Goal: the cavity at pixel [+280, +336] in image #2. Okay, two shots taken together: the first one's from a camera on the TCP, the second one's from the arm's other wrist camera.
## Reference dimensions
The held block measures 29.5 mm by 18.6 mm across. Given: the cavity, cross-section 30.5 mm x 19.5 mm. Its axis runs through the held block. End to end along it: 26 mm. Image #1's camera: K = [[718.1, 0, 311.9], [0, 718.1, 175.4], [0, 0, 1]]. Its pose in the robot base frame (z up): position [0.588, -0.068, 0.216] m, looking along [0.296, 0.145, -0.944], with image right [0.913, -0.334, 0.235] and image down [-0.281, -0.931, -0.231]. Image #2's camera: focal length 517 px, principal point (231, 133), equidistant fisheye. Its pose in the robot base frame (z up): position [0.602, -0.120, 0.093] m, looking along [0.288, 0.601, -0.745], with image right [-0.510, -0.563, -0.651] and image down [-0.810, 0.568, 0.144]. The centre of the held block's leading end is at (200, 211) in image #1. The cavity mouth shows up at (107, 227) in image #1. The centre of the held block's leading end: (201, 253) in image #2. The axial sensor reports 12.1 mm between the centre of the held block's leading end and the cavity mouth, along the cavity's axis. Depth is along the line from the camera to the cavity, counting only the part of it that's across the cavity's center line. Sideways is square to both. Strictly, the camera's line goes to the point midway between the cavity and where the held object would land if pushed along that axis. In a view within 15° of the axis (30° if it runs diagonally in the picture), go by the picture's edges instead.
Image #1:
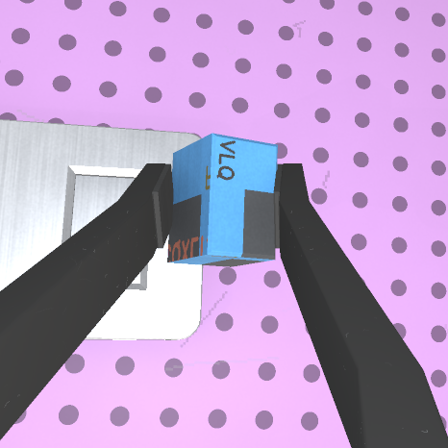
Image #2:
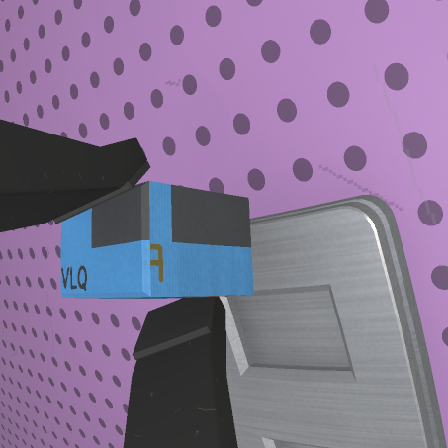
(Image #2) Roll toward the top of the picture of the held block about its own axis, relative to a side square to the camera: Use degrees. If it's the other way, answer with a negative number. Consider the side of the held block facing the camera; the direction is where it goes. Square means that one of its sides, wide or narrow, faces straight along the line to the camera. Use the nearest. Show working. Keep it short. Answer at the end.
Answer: Across its leading end, its midline runs from (200, 214) to (203, 292)
Square to the camera, that would run from (203, 213) to (199, 292)
So it's rolled about 7° toward the top of the picture
Answer: 7
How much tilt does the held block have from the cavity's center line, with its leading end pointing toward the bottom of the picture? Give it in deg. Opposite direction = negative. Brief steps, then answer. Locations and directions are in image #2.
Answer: Leading end at (201, 253)
20 mm back along its center line: (122, 247)
If it were straight, that would be at (127, 285)
The difference has a component of 34.1 px toward the top of the picture
At about 5.35 px/mm, that's 34.1 / 5.35 = 6.4 mm
Its tail end leans asin(6.4 / 20) = 19° that way, so its leading end points toward the bottom of the picture
Answer: 19
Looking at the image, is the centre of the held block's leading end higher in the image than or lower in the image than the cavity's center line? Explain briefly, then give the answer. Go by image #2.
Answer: Leading end at (201, 253), cavity at (280, 336)
Gap along the axis ≈ 12.1 mm
Pushed straight in, it lands at (239, 236)
Its miss has a component of 107.4 px toward the top of the picture
Scale that way ≈ 4.37 px/mm
Offset = 107.4 / 4.37 = 24.6 mm
Answer: Higher
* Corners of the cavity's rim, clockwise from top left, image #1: (75, 172), (146, 176), (139, 282), (66, 281)
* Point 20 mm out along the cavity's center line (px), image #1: (104, 214)
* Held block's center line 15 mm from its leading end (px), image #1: (225, 202)
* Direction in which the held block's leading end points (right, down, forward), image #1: [-0.56, 0.18, 0.81]
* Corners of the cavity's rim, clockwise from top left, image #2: (222, 299), (324, 293), (347, 374), (244, 369)
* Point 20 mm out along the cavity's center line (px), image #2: (222, 376)
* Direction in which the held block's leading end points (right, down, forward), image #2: [0.70, 0.20, 0.69]
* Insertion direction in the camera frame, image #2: [0.65, -0.14, 0.75]
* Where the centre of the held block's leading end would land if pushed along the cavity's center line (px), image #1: (197, 218)
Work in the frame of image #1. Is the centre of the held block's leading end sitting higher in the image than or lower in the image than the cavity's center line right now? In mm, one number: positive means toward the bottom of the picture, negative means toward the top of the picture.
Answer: -3.5
